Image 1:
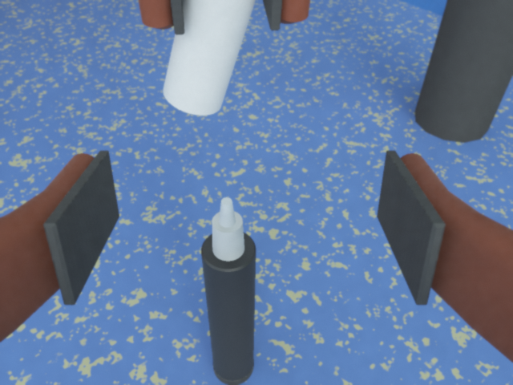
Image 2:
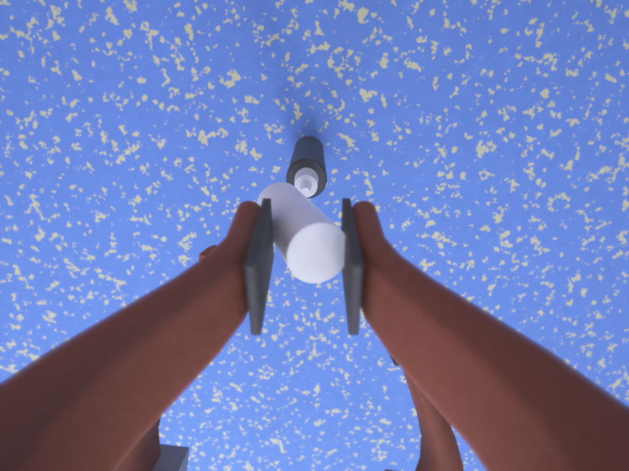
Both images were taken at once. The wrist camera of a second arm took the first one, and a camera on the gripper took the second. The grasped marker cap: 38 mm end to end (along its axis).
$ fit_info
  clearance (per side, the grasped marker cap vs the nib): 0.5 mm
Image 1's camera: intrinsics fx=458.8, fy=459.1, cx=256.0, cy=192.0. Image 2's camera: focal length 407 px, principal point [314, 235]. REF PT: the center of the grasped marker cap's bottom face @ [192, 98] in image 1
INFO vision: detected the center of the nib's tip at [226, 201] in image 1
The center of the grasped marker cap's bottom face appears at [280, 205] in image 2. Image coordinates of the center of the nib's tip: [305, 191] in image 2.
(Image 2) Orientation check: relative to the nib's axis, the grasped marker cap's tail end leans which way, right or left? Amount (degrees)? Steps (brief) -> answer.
Leading end at [280, 205]
30 mm back along its center line: [308, 240]
If it were straight, that would be at [269, 240]
The difference has a component of 38.0 px right
At about 4.22 px/mm, that's 38.0 / 4.22 = 9.0 mm
Its tail end leans asin(9.0 / 30) = 17° that way, so its leading end points left
Answer: 17° right

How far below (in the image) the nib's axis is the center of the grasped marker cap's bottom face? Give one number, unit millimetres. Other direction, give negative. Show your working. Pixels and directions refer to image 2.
Leading end at [280, 205], nib at [305, 191]
Gap along the axis ≈ 32.5 mm
Pushed straight on, it lands at [286, 181]
Its miss has a component of 10.2 px up in the image
Scale that way ≈ 2.57 px/mm
Offset = 10.2 / 2.57 = 4.0 mm
Answer: -4.0

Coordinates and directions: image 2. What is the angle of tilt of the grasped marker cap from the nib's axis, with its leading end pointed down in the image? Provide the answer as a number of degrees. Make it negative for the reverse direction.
-1

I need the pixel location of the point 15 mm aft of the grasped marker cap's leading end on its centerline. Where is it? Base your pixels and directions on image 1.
[207, 42]

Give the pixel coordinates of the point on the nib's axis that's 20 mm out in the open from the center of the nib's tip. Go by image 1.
[224, 146]

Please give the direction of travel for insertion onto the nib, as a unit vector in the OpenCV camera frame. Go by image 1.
[-0.01, 0.72, 0.69]

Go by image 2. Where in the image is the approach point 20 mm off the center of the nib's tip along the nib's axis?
[304, 206]

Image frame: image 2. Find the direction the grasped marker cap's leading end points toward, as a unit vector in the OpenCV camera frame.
[-0.30, -0.35, 0.89]

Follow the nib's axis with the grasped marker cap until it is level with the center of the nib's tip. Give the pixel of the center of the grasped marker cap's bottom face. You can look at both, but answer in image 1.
[201, 193]

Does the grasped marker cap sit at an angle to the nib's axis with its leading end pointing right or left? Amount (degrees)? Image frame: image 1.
17° left

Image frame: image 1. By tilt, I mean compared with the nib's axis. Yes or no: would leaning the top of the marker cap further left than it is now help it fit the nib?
yes

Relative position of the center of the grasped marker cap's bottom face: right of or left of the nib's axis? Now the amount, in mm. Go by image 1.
7.1 mm left

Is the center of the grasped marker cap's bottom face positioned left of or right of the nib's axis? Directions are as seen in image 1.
Left
